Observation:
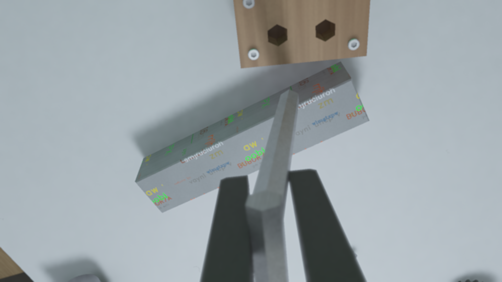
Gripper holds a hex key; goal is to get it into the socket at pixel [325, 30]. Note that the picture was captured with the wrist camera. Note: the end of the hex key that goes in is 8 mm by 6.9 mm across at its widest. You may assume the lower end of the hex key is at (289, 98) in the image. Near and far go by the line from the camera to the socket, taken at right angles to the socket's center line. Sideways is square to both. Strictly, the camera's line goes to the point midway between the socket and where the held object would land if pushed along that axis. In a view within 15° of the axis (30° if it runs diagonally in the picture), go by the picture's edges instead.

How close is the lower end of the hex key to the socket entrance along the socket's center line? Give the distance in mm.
5 mm
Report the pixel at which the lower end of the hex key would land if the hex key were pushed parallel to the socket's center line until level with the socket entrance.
(288, 93)
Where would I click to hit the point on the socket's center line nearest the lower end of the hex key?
(327, 34)
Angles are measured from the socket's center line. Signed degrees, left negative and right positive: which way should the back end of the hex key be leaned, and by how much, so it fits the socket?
+6°
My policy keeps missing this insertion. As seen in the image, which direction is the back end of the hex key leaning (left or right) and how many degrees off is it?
Left, 6 degrees
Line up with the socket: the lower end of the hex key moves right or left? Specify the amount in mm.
right, 22 mm
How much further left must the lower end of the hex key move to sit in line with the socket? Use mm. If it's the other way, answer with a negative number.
-22
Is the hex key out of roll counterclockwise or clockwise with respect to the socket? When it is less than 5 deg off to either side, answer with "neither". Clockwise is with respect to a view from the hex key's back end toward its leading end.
neither
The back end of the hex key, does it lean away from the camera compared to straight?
No
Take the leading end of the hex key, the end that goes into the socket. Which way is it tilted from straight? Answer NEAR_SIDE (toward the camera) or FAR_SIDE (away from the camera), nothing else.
FAR_SIDE
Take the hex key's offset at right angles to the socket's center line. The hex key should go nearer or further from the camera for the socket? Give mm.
Nearer, 18 mm.
